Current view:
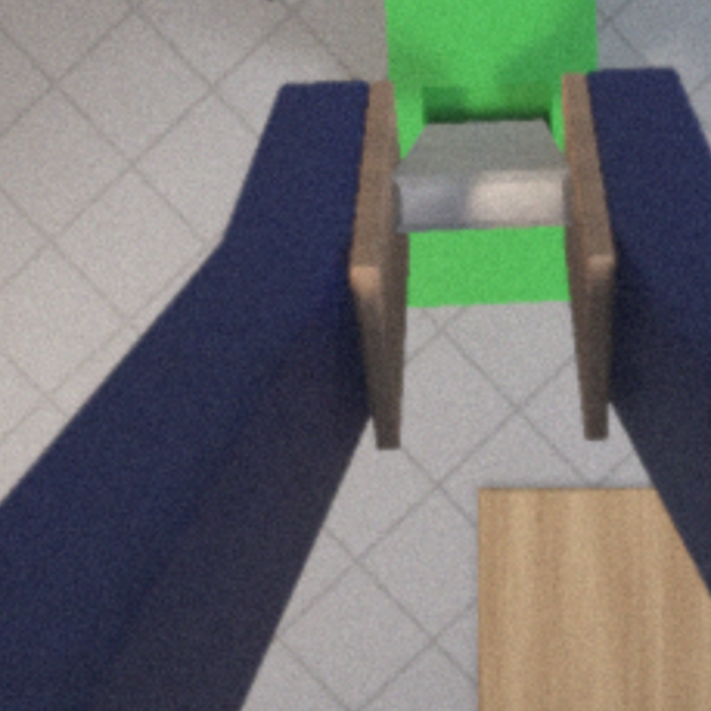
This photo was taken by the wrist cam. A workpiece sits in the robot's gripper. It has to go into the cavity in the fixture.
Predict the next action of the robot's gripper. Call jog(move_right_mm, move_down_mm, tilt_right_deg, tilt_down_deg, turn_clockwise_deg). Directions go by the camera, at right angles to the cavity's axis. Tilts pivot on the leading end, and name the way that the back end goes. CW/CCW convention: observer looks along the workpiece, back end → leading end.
jog(0.3, -2.5, 0, 0, 0)
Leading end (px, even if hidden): (485, 140)
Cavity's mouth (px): (487, 113)
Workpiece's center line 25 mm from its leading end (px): (484, 160)
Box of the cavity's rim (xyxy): [421, 81, 553, 145]
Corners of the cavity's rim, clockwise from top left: (421, 87), (551, 81), (553, 139), (424, 145)
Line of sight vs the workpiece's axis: 6°
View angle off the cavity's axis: 4°
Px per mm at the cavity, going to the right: 6.4
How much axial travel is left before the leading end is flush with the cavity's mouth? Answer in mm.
Hard to tell from nearly end-on: about 5 to 24 mm. A look from the side would settle it.
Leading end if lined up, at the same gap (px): (487, 122)
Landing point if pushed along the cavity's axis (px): (485, 129)
